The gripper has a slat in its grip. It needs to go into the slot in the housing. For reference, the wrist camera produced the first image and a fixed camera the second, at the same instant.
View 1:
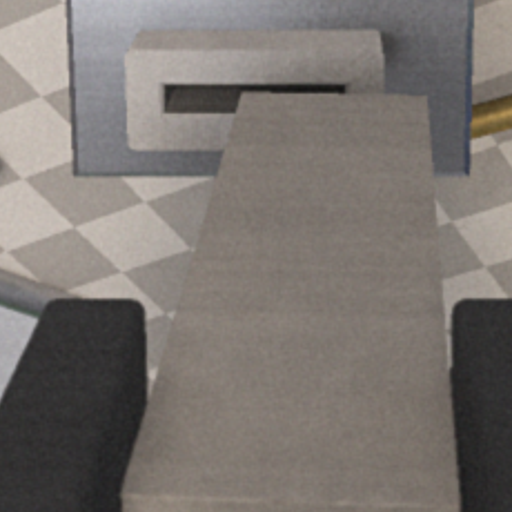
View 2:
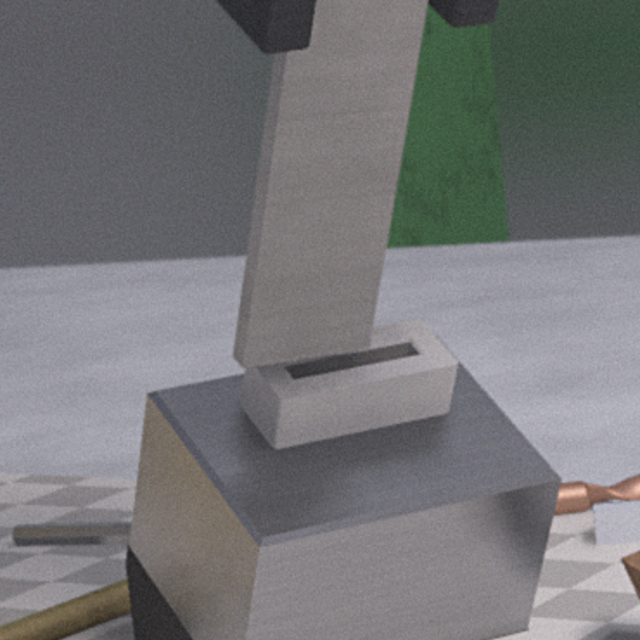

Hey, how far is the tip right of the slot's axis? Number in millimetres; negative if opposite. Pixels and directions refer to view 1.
+12.2
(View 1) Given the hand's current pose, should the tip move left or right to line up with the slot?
Left
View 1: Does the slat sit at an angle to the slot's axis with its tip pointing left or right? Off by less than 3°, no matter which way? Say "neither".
neither
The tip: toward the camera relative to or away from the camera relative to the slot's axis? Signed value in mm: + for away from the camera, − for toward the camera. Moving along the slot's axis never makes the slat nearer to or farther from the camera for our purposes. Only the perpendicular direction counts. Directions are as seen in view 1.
-1.3
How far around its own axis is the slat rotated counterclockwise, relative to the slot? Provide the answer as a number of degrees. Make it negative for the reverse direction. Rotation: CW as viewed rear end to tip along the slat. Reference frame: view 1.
0
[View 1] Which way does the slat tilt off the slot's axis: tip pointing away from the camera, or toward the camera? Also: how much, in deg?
Toward, 5°
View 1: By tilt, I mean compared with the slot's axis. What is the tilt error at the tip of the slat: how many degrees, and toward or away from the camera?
5° toward the camera
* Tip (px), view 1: [334, 106]
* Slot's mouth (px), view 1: [254, 100]
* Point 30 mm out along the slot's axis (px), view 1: [241, 171]
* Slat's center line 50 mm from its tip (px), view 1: [315, 278]
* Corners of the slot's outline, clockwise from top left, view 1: [162, 85], [346, 85], [346, 114], [163, 114]
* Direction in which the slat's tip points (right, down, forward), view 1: [0.05, -0.27, 0.96]
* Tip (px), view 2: [301, 353]
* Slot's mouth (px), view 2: [353, 358]
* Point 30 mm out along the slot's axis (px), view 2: [374, 230]
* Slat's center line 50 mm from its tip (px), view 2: [337, 121]
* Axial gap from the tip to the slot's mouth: 3.9 mm
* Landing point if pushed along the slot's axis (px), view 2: [298, 370]
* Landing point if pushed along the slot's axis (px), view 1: [334, 98]
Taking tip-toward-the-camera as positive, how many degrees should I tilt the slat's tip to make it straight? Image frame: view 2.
-5 degrees
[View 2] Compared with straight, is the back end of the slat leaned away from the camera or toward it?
Away from the camera
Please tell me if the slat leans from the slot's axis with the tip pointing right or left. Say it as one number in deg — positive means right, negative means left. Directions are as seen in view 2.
0
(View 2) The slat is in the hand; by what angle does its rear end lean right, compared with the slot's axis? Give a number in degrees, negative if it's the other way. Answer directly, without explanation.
0
